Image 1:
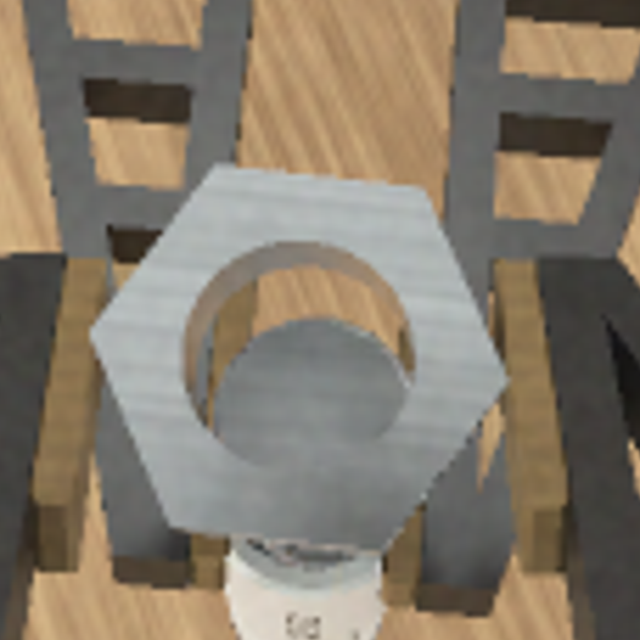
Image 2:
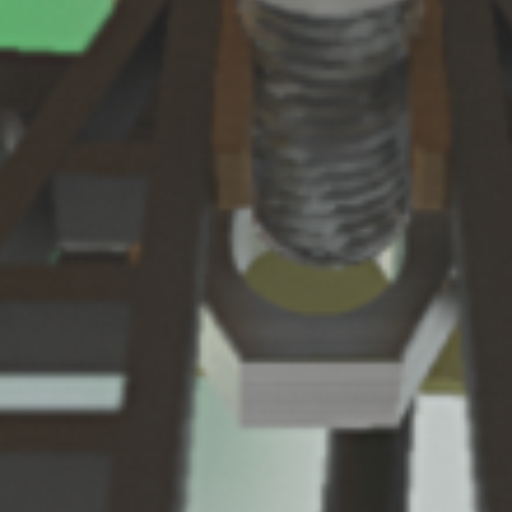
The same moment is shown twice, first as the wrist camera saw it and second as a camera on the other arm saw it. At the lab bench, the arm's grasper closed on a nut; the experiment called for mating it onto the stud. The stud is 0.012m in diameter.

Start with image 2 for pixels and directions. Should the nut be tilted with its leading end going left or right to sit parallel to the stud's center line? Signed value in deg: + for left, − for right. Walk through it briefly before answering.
Leading end at (318, 237)
10 mm back along its center line: (315, 306)
If it were straight, that would be at (319, 317)
The difference has a component of 4.0 px left
At about 13.54 px/mm, that's 4.0 / 13.54 = 0.3 mm
Its back end leans asin(0.3 / 10) = 2° that way, so its leading end points right
=> 2

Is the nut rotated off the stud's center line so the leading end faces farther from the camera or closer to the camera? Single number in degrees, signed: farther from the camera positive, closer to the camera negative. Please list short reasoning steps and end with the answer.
Leading end at (318, 237)
10 mm back along its center line: (315, 306)
If it were straight, that would be at (319, 317)
The difference has a component of 10.4 px farther from the camera
At about 11.37 px/mm, that's 10.4 / 11.37 = 0.9 mm
Its back end leans asin(0.9 / 10) = 5° that way, so its leading end points closer to the camera
=> -5

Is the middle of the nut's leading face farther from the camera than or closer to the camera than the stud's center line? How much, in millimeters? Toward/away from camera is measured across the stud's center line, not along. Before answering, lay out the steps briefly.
Leading end at (318, 237), stud at (329, 203)
Gap along the axis ≈ 1.2 mm
Pushed straight on, it lands at (318, 227)
Its miss has a component of 24.5 px closer to the camera
Scale that way ≈ 11.53 px/mm
Offset = 24.5 / 11.53 = 2.1 mm
=> Closer, 2.1 mm

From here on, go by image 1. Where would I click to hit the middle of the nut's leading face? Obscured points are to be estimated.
(304, 374)

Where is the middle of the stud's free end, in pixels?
(314, 416)

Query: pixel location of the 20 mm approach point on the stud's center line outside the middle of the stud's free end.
(316, 348)

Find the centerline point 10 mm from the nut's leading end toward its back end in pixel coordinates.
(297, 356)

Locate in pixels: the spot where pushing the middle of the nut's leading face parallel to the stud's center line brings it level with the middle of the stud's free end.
(304, 378)
